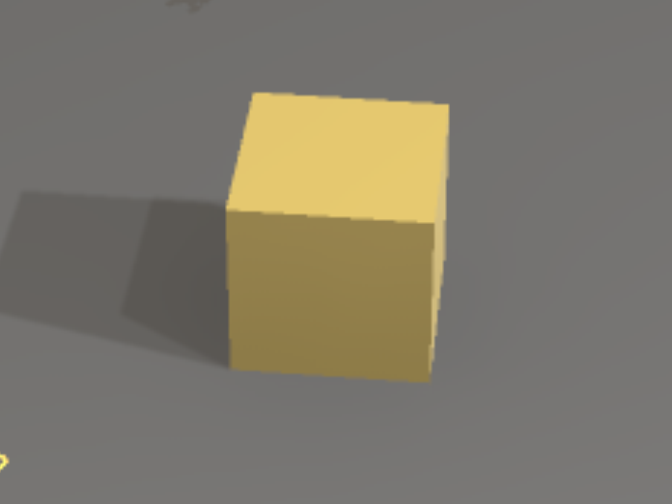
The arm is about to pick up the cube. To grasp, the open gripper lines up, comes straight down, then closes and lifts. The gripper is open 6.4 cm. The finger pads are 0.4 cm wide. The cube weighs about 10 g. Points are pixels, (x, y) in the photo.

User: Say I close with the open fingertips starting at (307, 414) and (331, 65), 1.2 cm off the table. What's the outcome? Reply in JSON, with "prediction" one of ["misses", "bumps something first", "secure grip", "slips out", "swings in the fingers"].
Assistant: {"prediction": "secure grip"}
